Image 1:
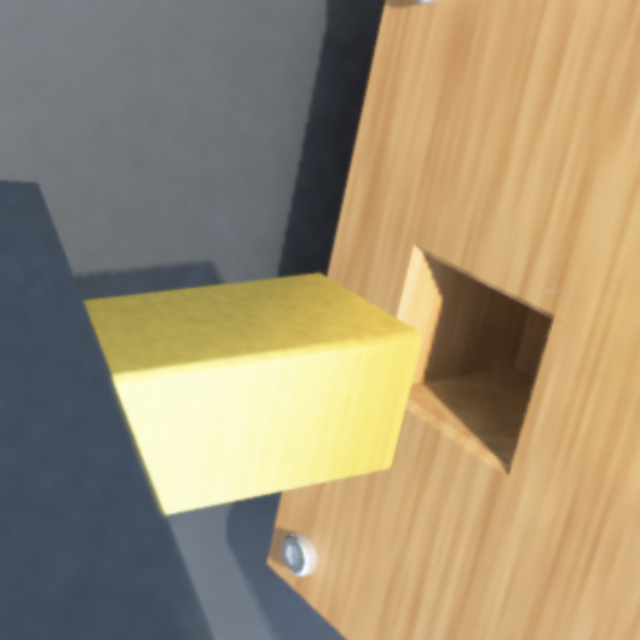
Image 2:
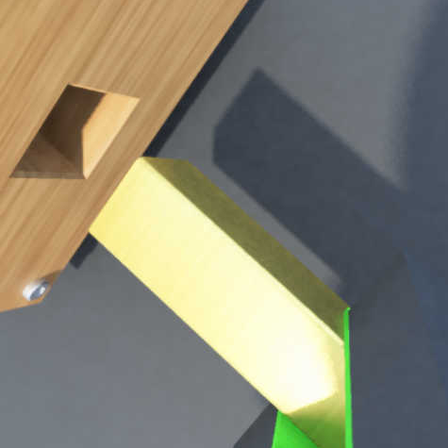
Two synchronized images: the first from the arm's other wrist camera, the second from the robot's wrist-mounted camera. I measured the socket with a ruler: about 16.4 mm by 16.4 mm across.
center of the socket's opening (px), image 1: (459, 356)
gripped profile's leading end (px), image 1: (350, 368)
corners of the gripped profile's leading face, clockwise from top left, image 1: (314, 269), (423, 333), (388, 473), (287, 398)
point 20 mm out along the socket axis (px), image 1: (307, 381)
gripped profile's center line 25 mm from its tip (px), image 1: (137, 402)
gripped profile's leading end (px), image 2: (141, 194)
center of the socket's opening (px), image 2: (78, 135)
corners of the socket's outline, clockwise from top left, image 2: (69, 87), (135, 101), (85, 176), (14, 174)
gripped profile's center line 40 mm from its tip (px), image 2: (323, 362)
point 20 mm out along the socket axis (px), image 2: (165, 216)
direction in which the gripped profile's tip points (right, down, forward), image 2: [-0.74, -0.66, 0.10]
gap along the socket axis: 14 mm
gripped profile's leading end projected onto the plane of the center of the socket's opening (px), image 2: (79, 137)
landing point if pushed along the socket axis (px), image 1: (456, 351)

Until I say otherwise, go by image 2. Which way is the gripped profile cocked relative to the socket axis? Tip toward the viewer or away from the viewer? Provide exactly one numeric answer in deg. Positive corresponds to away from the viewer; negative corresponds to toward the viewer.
0

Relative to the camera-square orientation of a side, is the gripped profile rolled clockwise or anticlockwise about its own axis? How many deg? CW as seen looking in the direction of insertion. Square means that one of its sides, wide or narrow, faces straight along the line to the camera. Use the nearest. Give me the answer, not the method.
anticlockwise, 23 deg

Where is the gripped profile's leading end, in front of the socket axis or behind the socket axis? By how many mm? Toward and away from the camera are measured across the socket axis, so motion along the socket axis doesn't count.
behind, 1 mm

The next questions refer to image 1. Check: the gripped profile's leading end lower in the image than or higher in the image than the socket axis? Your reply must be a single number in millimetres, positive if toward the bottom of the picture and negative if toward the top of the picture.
-1
